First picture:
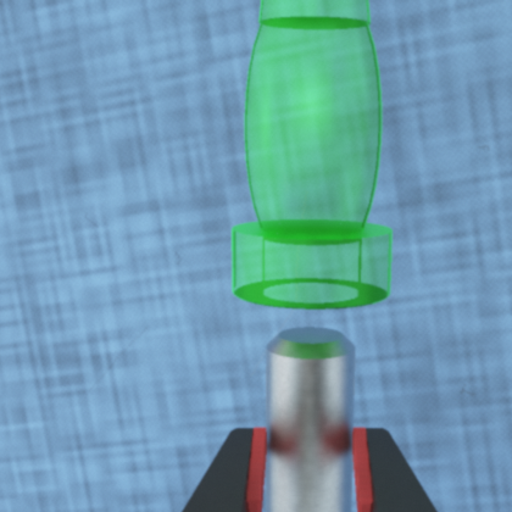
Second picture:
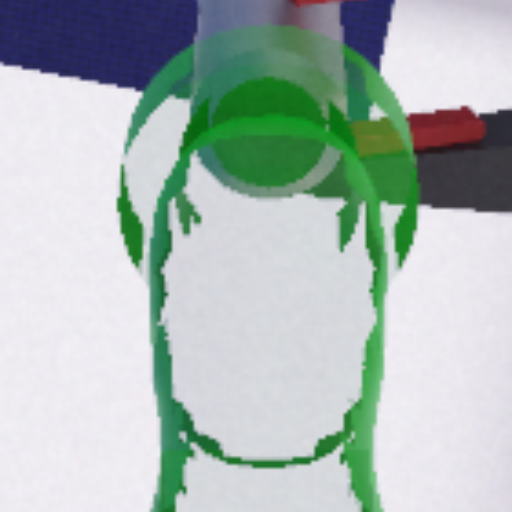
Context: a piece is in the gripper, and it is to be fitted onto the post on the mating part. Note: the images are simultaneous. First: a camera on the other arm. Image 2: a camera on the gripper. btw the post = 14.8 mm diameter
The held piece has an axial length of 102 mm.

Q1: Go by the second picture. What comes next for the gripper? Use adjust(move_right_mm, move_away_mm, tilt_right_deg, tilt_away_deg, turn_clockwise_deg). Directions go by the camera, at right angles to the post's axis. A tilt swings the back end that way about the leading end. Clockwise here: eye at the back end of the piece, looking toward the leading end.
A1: adjust(0.0, 0.0, 0, 0, 0)
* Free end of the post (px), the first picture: [310, 334]
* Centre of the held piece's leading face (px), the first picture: [311, 292]
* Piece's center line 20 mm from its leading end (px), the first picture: [312, 168]
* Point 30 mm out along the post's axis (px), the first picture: [313, 150]
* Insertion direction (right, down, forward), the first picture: [-0.01, 0.98, 0.20]
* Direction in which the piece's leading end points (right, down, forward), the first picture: [-0.01, 0.98, 0.20]
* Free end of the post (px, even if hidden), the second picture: [268, 132]
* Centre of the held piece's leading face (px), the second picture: [268, 161]
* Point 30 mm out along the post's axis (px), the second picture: [268, 264]
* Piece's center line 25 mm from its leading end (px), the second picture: [268, 275]
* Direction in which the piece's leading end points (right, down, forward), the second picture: [0.01, -0.41, 0.91]
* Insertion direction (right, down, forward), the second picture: [0.01, -0.41, 0.91]
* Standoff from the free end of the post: 7 mm
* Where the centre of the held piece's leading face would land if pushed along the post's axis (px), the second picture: [268, 132]
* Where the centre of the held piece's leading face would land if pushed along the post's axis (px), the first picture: [310, 334]
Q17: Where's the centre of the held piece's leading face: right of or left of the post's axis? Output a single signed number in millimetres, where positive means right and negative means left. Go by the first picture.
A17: 0
